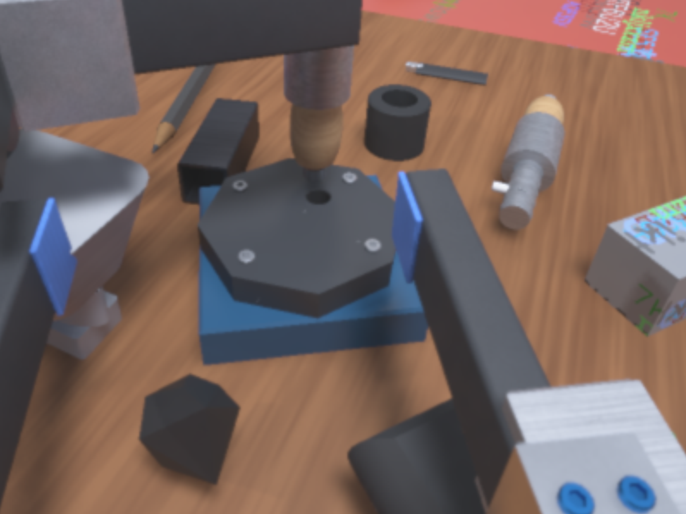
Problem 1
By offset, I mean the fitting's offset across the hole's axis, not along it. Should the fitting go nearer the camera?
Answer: Yes
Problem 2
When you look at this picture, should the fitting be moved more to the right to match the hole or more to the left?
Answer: right
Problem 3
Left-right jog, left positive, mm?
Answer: -2 mm
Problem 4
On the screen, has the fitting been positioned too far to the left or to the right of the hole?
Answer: It has been positioned too far to the left.
